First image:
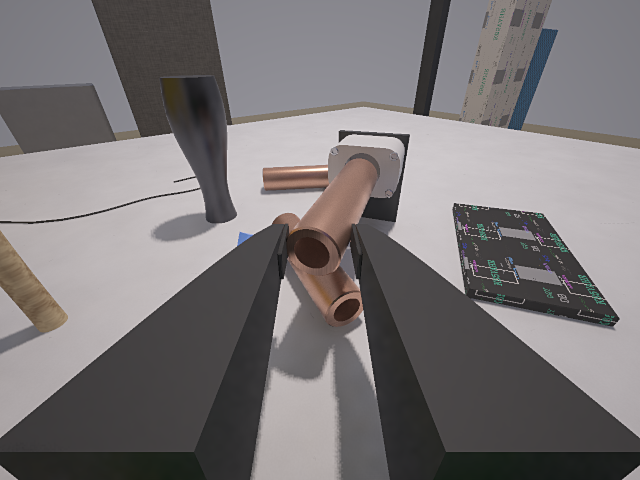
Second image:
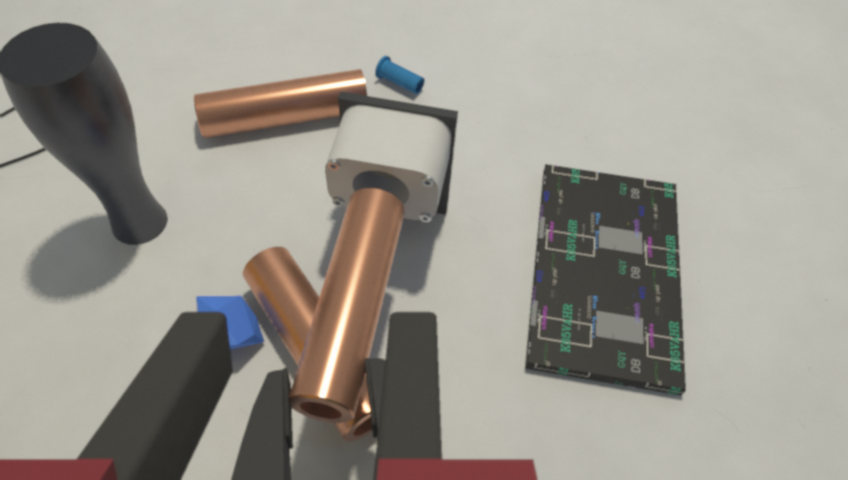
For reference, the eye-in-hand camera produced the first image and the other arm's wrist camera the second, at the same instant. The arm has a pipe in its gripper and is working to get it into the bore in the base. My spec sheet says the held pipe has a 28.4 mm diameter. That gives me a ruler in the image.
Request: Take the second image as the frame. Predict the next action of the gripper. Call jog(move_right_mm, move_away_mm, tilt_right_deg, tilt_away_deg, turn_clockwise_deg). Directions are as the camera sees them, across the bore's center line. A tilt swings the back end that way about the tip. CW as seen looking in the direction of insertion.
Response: jog(-0.5, -0.4, -1, 0, 0)
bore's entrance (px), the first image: [361, 171]
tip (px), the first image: [359, 176]
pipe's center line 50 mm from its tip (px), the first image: [342, 202]
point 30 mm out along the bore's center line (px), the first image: [352, 185]
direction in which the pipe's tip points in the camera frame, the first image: [0.33, -0.52, 0.79]
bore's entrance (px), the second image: [380, 189]
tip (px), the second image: [377, 206]
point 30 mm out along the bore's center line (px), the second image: [366, 237]
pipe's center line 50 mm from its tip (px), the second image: [353, 291]
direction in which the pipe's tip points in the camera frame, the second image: [0.18, -0.81, 0.56]
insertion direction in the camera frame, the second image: [0.19, -0.81, 0.55]
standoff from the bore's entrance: 10.3 mm
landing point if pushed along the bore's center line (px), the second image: [381, 190]
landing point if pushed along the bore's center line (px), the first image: [362, 172]
